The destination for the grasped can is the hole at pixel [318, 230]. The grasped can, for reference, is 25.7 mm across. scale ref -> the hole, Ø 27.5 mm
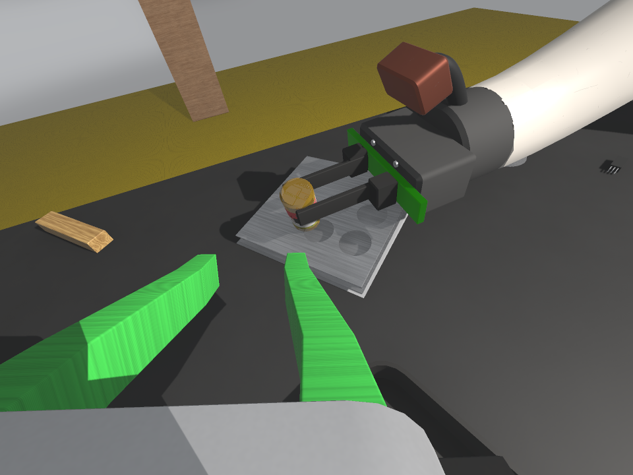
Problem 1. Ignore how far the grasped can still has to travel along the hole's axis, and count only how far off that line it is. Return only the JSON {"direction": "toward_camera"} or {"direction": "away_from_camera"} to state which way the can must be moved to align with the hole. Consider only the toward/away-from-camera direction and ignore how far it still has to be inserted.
{"direction": "toward_camera"}
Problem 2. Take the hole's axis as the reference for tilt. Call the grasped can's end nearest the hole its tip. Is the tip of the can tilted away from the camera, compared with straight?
Yes
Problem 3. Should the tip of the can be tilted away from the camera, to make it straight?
No
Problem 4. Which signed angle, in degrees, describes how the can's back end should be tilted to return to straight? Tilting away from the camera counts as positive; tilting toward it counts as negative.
+20.4°
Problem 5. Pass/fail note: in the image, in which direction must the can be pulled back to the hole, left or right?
Right
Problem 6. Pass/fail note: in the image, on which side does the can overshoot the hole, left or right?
Left
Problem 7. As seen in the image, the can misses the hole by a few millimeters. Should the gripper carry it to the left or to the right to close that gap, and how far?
To the right, 8.3 mm
